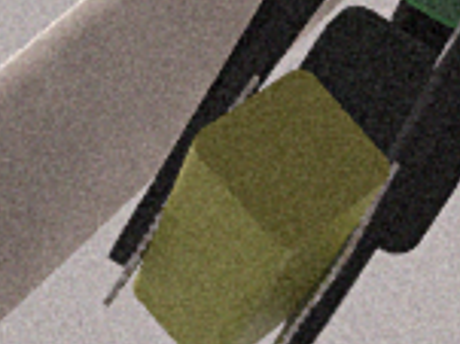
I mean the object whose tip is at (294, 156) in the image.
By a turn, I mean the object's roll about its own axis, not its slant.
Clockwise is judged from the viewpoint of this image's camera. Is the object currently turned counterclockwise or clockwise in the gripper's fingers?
clockwise

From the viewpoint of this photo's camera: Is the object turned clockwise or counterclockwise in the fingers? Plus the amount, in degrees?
clockwise, 19.7 degrees
